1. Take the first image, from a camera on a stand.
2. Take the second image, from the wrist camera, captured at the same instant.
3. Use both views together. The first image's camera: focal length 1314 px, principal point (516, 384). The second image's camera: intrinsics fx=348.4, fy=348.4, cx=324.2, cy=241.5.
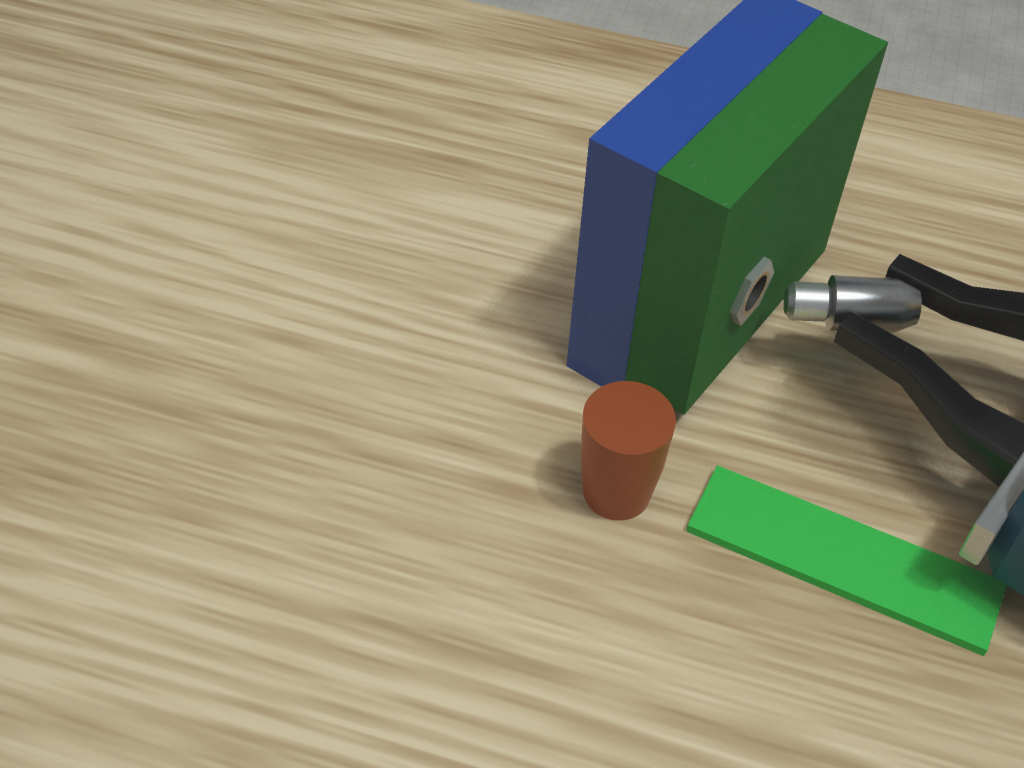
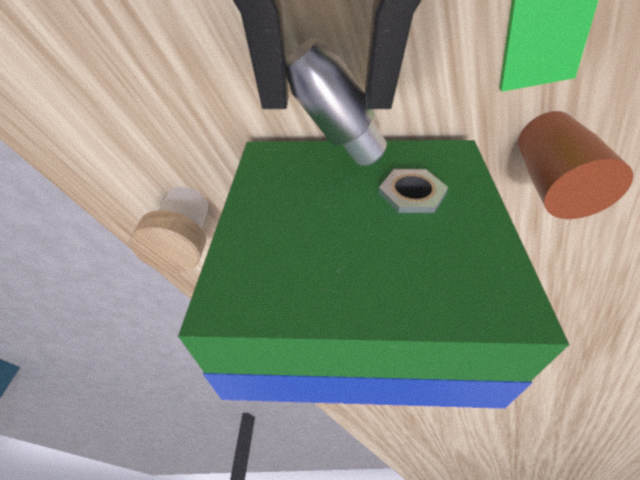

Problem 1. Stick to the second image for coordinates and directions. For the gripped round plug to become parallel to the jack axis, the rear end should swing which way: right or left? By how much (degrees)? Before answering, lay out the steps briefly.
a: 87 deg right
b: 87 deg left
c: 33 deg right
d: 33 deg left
Tip at (373, 155)
30 mm back along its center line: (322, 84)
If it were straight, that would be at (380, 65)
The difference has a component of 55.8 px left
At about 3.4 px/mm, that's 55.8 / 3.4 = 16.4 mm
Its rear end leans asin(16.4 / 30) = 33° that way, so its tip points right
Final answer: c

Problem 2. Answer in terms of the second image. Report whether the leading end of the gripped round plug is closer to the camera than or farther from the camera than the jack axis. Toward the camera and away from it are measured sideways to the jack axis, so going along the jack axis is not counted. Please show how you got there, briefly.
The second image: tip at (373, 155), jack at (413, 187)
The first image: tip at (786, 300), jack at (755, 293)
Let g be the gap along the axis, d the offset away from the second image's camera, and s the offset to the right in the second image
s ≈ -14.9 mm
In the second image it looks 8.7 mm out along the axis: 0.79 g + 0.61 d + 0.05 s = 8.7
In the first image it looks -2.5 mm across the axis (down is positive): 0.8 d + 0.61 s = -2.5
Solving: g = 5.6 mm, d = 8.2 mm
Final answer: farther

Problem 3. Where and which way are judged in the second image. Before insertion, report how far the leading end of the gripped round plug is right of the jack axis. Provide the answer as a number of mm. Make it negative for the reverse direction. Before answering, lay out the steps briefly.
Tip at (373, 155), jack at (413, 187)
Gap along the axis ≈ 5.5 mm
Pushed straight in, it lands at (372, 168)
Its miss has a component of 43.4 px left
Scale that way ≈ 2.91 px/mm
Offset = 43.4 / 2.91 = 14.9 mm
Final answer: -14.9
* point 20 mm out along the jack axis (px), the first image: (813, 323)
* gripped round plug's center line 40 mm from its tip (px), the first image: (913, 306)
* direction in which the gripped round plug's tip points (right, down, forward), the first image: [-1.00, -0.05, 0.02]
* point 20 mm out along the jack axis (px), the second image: (423, 133)
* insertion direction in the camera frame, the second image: [0.03, 0.68, 0.74]
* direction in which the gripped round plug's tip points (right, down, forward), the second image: [0.59, 0.55, 0.59]
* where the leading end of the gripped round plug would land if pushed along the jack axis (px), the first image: (770, 292)

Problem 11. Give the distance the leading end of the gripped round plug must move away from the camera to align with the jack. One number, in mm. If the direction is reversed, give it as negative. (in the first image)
-16.9

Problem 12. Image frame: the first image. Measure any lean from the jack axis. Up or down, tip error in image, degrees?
Down 25°
